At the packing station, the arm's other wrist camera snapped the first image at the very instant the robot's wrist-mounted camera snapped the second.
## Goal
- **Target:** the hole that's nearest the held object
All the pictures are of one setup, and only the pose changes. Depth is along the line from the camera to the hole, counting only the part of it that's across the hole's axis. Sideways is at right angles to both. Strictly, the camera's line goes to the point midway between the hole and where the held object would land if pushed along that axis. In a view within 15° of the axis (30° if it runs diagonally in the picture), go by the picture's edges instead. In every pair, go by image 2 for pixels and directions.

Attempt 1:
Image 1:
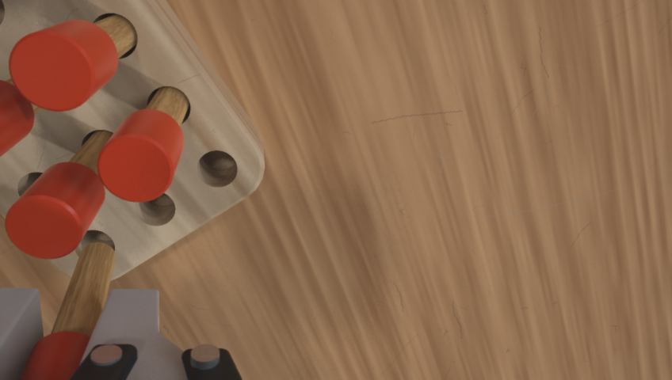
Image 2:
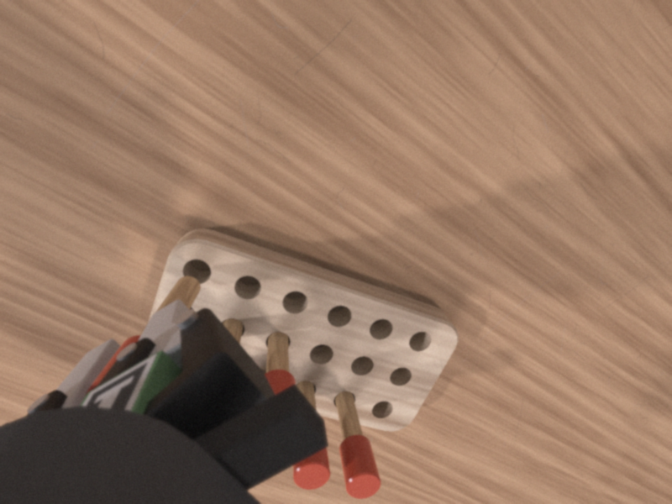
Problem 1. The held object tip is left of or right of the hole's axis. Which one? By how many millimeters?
0 mm
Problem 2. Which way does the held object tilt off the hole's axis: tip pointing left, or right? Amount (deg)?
right, 2°
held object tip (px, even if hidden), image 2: (189, 285)
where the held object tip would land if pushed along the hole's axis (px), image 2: (193, 278)
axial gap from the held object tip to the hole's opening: 7 mm

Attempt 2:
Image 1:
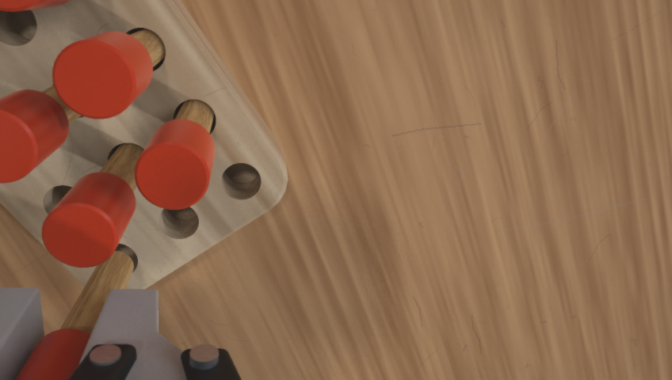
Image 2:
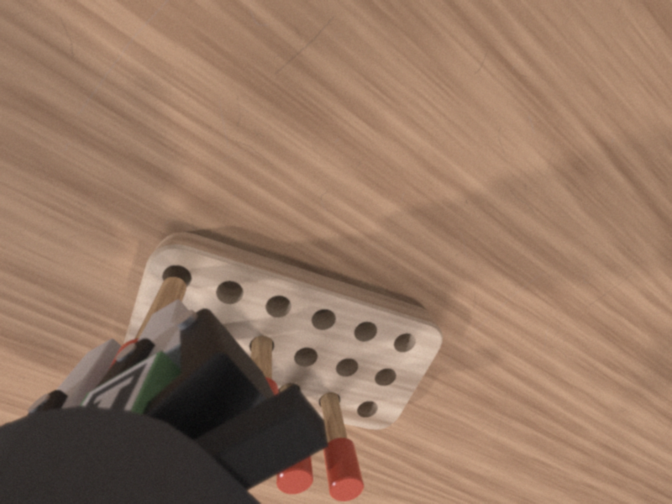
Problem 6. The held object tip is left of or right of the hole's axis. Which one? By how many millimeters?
right, 1 mm
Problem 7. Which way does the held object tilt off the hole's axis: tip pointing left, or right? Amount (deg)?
left, 2°
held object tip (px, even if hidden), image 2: (174, 286)
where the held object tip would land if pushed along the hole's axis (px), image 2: (177, 281)
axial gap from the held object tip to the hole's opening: 4 mm

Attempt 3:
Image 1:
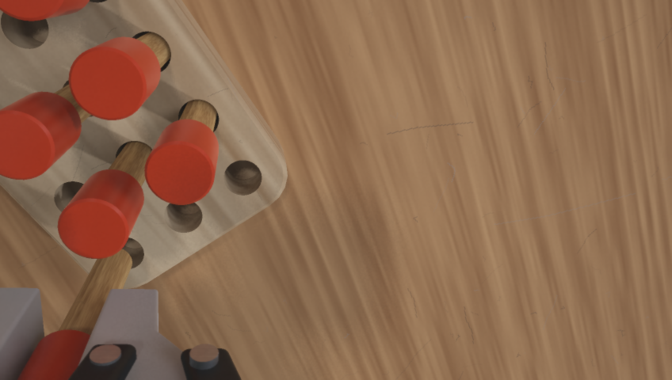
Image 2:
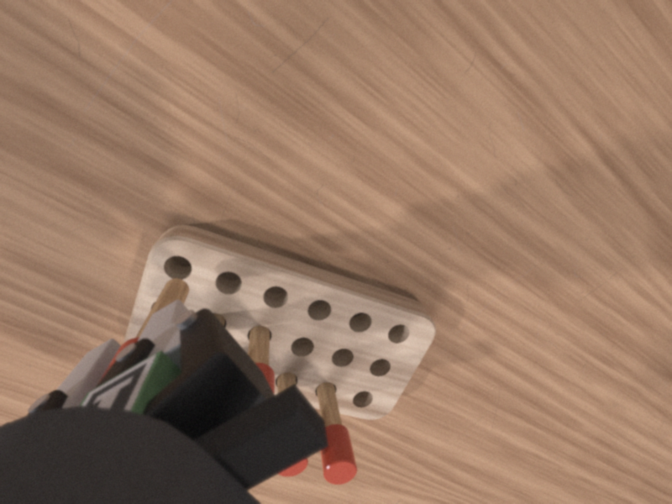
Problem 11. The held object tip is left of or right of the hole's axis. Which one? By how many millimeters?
right, 3 mm
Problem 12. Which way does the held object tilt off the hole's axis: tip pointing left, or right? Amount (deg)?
0°
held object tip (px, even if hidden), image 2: (177, 288)
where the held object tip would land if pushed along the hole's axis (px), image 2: (184, 275)
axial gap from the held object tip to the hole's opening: 11 mm

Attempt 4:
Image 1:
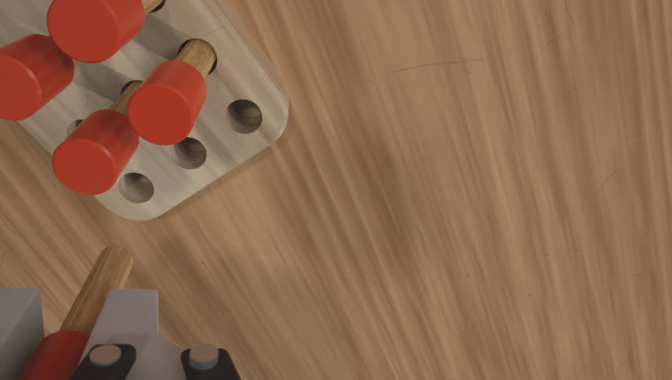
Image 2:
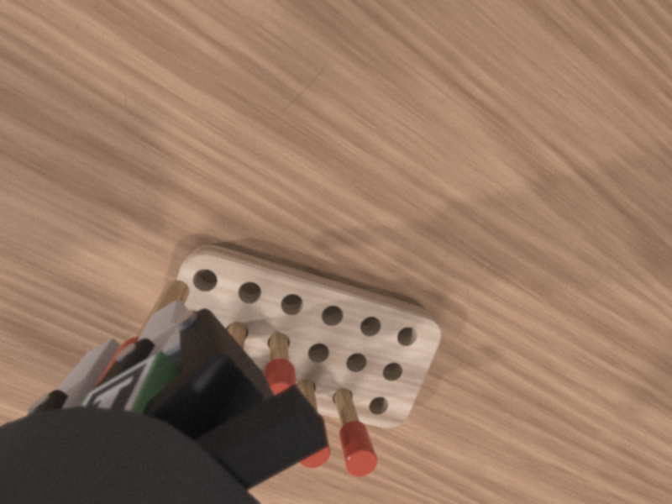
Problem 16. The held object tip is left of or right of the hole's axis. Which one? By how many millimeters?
left, 5 mm
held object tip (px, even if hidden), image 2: (177, 289)
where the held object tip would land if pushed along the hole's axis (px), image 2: (192, 269)
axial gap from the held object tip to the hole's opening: 27 mm

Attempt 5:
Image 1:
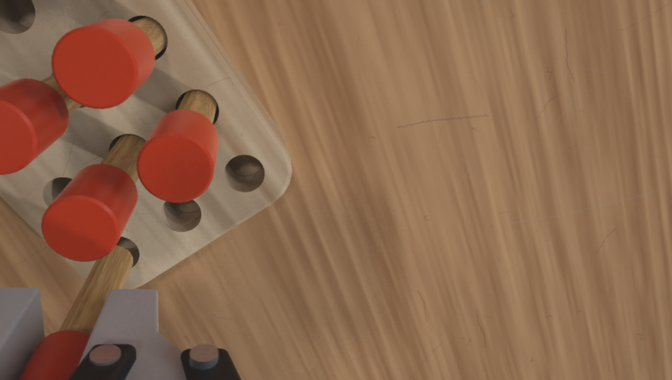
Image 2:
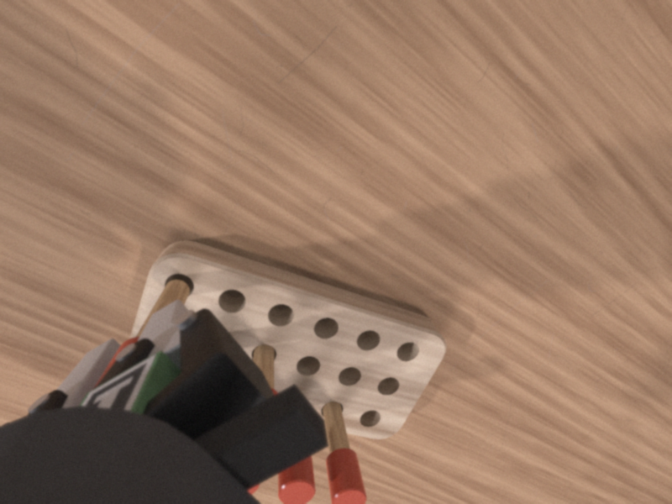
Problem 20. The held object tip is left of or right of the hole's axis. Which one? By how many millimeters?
0 mm
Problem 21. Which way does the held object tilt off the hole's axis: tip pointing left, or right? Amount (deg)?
0°
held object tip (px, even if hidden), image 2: (177, 289)
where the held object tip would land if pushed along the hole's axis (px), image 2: (179, 286)
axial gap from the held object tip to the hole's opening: 3 mm

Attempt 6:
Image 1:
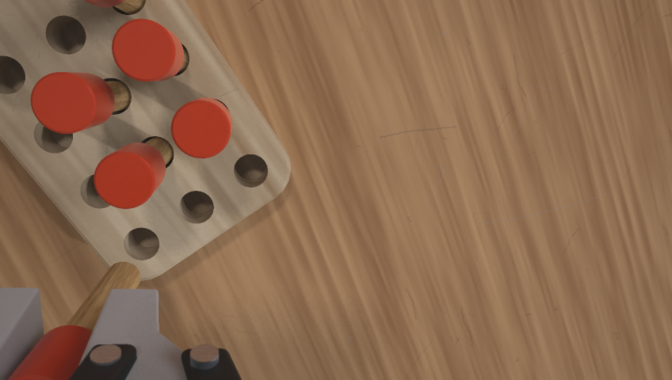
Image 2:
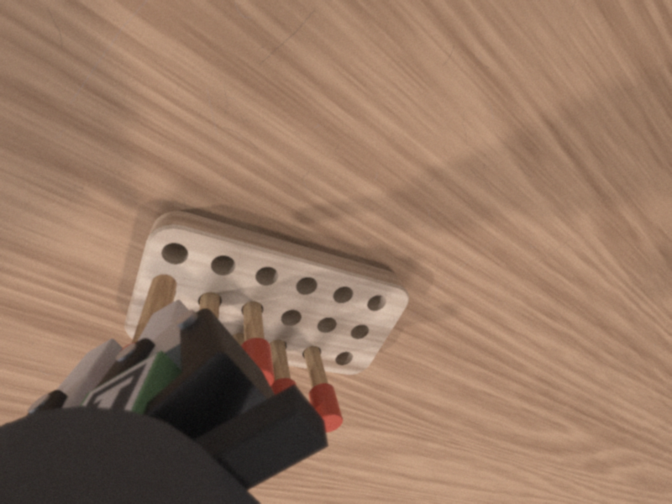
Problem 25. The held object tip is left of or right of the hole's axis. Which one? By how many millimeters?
left, 1 mm
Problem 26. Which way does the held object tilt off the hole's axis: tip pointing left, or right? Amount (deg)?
0°
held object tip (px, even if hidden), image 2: (164, 283)
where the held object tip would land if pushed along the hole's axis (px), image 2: (173, 251)
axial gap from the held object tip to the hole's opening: 24 mm
